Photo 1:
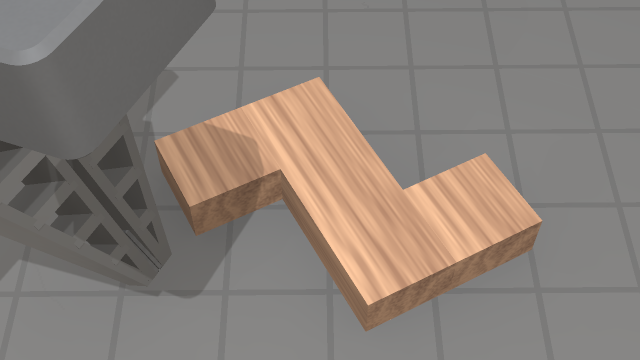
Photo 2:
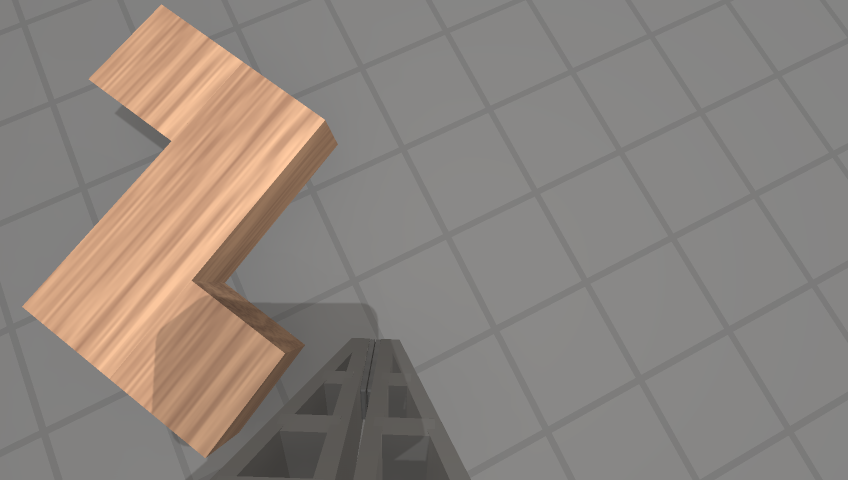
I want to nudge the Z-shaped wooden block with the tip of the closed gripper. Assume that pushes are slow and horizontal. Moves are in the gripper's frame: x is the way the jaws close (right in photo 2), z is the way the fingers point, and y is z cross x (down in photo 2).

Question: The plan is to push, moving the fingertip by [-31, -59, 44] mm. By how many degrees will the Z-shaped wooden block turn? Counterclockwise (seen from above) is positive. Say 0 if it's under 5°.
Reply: 22

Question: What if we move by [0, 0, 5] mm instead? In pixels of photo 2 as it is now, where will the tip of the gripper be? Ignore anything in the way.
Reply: [378, 339]

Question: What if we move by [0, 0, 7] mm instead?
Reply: [379, 333]

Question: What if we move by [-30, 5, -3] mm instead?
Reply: [255, 372]
